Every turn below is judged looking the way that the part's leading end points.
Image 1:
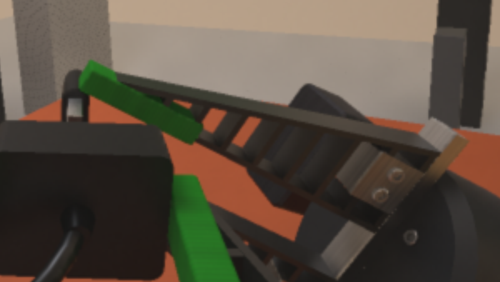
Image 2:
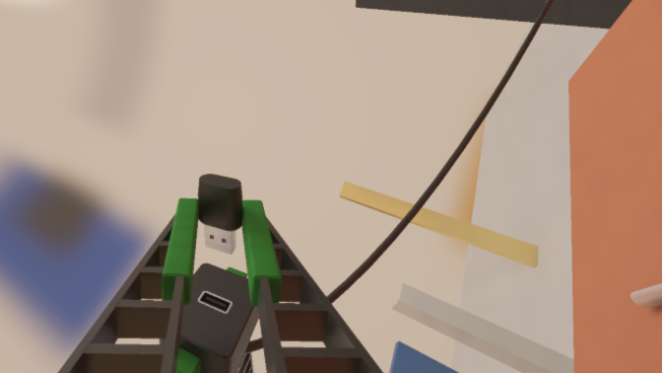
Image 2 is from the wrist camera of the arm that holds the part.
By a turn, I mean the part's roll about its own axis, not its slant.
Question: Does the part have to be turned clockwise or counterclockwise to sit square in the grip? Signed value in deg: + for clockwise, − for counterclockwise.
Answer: -26
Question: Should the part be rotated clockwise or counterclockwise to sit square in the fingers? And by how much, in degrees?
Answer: Counterclockwise, 26 degrees
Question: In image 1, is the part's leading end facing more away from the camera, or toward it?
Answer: Toward
